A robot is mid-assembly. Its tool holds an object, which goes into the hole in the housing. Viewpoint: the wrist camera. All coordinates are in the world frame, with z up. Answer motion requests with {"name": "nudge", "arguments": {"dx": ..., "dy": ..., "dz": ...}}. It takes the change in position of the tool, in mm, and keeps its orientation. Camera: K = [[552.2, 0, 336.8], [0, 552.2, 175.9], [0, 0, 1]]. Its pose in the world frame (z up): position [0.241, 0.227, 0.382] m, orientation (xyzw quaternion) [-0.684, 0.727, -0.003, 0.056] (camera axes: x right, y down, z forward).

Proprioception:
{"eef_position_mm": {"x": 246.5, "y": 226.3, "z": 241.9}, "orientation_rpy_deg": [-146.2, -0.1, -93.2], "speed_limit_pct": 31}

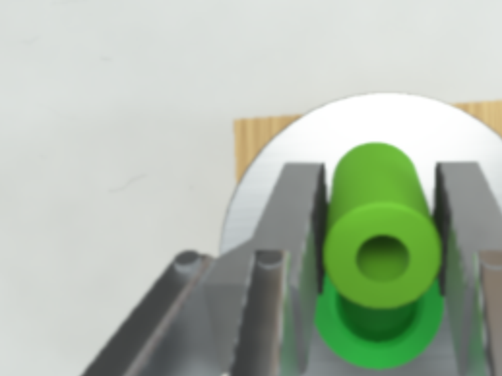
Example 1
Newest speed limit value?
31%
